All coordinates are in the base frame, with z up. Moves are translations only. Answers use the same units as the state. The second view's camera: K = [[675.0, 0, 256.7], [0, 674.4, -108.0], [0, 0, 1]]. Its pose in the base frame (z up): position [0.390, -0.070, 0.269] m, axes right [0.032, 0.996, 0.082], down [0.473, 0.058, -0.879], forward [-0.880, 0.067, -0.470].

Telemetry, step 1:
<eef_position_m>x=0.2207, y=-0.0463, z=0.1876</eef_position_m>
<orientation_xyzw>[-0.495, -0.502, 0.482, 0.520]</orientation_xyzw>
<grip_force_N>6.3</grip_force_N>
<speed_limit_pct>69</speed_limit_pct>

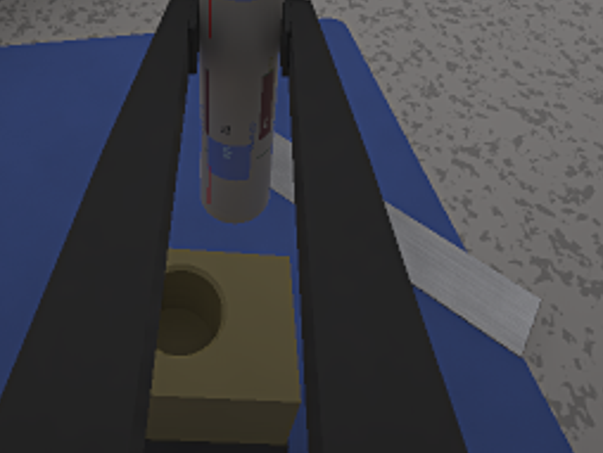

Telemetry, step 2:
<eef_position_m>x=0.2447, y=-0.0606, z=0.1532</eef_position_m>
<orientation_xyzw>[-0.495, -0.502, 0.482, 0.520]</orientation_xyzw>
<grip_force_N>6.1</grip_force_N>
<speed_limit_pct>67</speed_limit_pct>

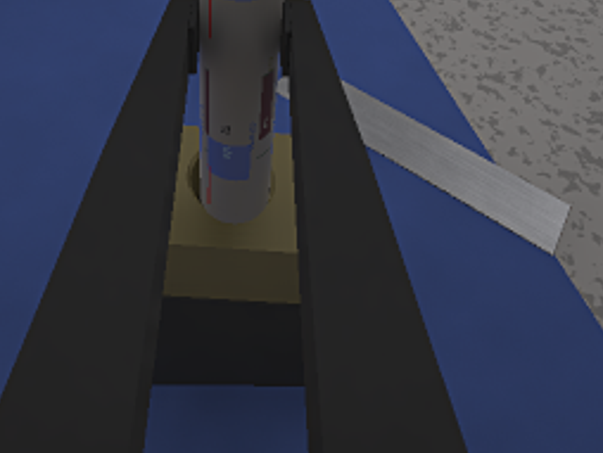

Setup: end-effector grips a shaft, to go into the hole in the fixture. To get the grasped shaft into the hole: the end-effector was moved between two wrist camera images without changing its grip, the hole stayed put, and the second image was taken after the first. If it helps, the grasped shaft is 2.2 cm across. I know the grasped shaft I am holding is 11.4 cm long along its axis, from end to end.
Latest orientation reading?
[-0.495, -0.502, 0.482, 0.520]

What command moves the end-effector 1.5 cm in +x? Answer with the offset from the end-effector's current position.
x=0.0150, y=0.0000, z=0.0000

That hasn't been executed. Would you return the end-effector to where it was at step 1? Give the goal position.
x=0.2207, y=-0.0463, z=0.1876
